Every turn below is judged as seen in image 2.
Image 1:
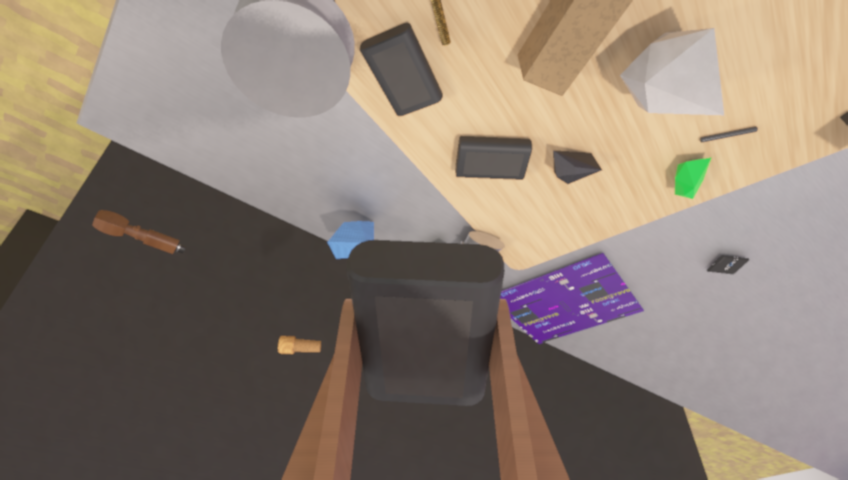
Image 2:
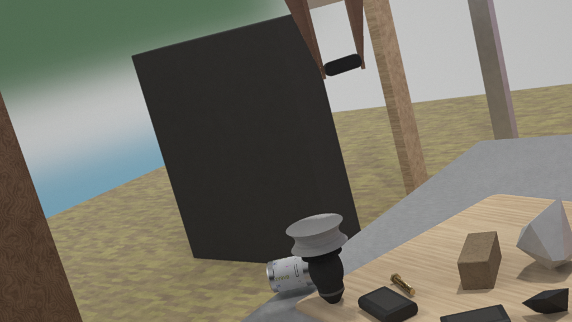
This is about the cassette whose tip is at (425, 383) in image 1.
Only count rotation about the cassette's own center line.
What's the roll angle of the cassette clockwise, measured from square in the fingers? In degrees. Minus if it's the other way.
-4

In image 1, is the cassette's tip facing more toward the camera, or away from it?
Away

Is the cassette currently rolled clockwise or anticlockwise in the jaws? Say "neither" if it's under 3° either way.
Anticlockwise
